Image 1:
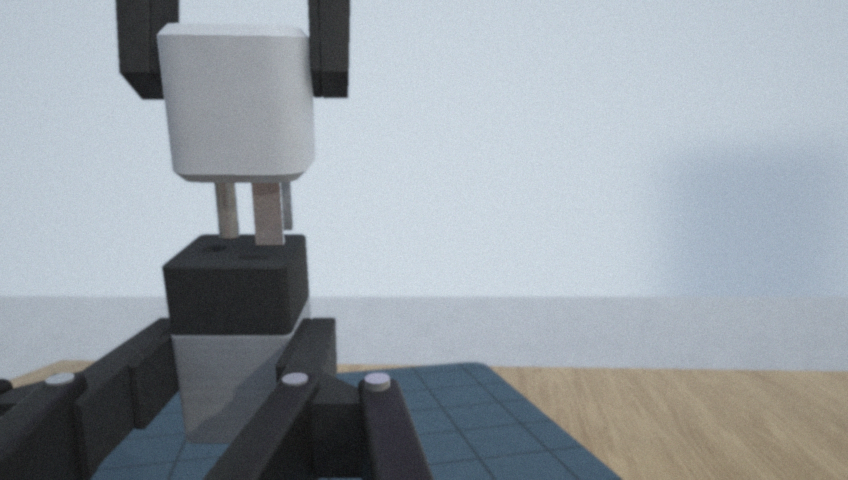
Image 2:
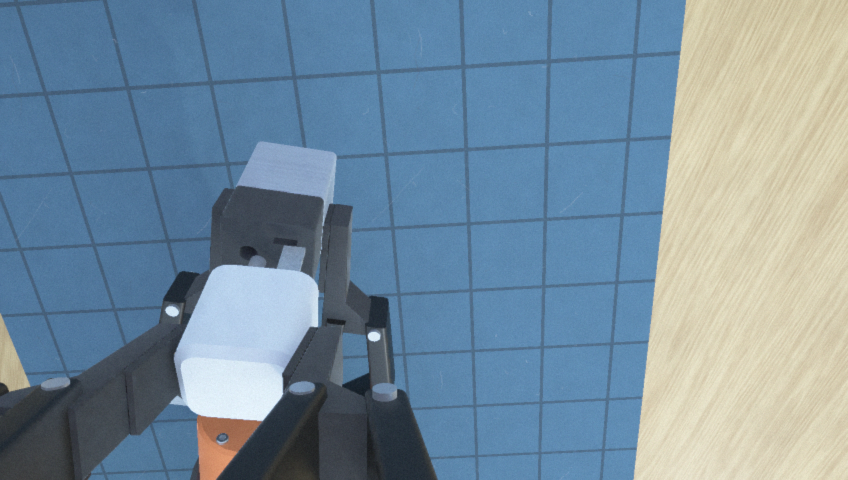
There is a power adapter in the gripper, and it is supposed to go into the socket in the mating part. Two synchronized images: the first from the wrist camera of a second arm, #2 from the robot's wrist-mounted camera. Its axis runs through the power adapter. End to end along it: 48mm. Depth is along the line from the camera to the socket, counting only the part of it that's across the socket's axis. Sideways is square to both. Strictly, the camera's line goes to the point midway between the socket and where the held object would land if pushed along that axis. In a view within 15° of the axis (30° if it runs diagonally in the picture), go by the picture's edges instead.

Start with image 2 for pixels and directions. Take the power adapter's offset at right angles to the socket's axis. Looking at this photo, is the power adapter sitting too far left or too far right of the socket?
It's sitting too far right.
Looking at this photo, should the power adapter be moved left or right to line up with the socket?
It should be moved left.
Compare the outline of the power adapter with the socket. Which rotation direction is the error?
Counterclockwise
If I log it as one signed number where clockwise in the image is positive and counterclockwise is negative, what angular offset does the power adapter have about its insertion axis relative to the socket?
-2°
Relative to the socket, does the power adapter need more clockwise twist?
Yes.
